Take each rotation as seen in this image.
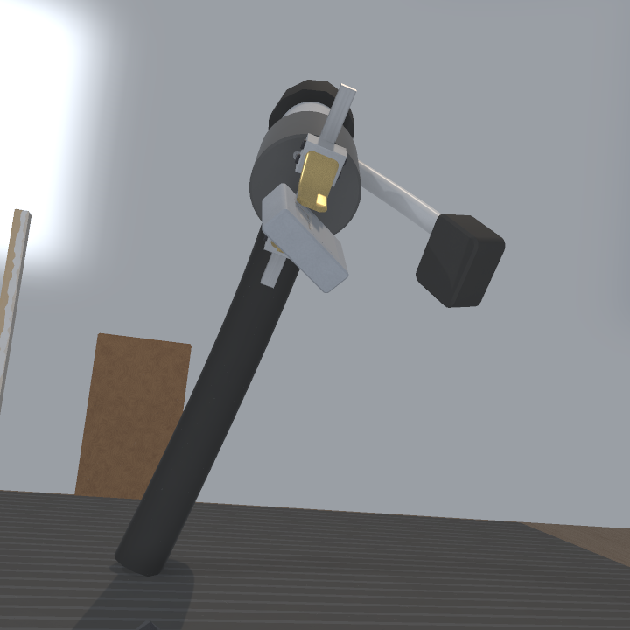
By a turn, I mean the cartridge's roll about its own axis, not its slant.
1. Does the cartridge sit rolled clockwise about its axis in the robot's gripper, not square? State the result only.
Yes
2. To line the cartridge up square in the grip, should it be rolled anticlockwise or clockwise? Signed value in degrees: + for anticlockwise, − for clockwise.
27
